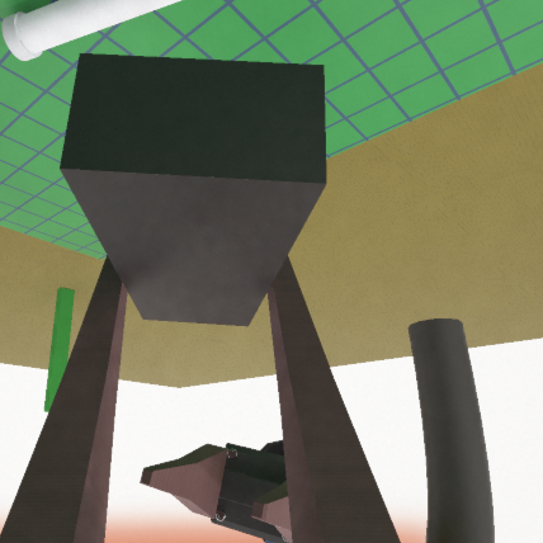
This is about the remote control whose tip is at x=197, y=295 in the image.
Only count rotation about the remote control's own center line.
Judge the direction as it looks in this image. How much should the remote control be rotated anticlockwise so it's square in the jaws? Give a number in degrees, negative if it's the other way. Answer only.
+4
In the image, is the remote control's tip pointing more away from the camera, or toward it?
away
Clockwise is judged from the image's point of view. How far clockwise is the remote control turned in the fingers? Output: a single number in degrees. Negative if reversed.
+4
